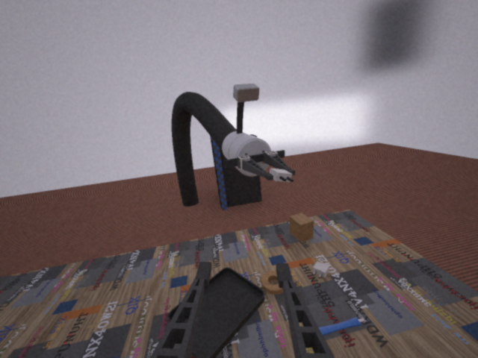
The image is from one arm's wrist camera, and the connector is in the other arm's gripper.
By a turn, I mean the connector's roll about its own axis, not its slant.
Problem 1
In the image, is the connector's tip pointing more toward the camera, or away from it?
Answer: Toward
